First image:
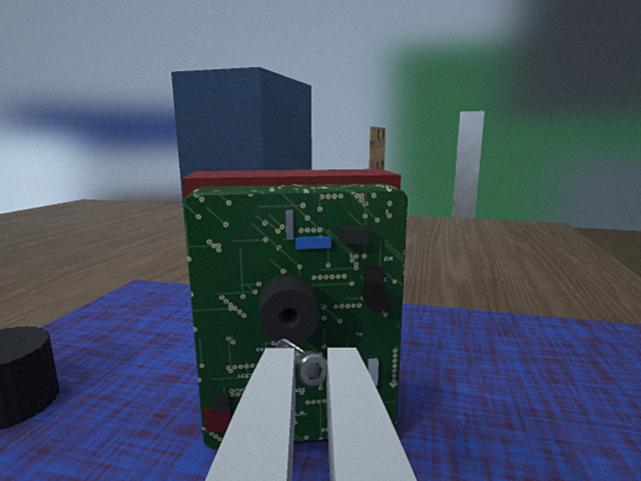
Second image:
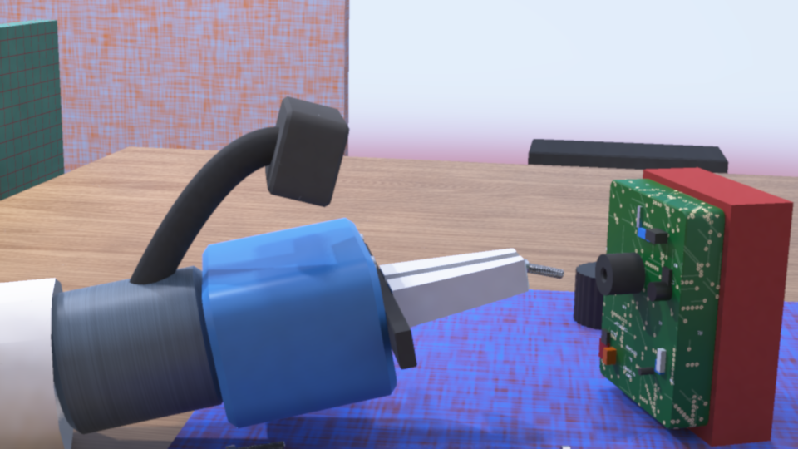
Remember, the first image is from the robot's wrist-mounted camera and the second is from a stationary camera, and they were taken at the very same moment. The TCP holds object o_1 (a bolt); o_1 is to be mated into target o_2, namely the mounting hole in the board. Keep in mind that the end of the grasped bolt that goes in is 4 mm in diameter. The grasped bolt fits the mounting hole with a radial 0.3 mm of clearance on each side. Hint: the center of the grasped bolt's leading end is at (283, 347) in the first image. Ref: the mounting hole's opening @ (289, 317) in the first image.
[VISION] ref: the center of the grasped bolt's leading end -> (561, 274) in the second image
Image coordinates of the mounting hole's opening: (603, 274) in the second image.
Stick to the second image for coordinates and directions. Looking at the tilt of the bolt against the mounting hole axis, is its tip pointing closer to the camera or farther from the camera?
farther

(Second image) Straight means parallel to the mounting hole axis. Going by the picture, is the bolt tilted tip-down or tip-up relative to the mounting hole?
tip-down

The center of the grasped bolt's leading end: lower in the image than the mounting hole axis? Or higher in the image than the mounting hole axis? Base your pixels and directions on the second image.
higher

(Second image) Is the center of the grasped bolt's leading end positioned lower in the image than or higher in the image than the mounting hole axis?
higher

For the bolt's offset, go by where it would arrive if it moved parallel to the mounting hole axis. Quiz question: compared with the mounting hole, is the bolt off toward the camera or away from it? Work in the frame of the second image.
Away from it
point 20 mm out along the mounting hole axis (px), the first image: (294, 353)
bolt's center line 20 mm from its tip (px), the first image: (310, 368)
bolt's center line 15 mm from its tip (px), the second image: (532, 268)
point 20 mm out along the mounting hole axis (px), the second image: (557, 277)
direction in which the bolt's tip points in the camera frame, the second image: [0.84, 0.17, 0.52]
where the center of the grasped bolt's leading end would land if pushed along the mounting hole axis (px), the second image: (601, 271)
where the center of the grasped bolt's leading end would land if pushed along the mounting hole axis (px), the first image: (280, 316)
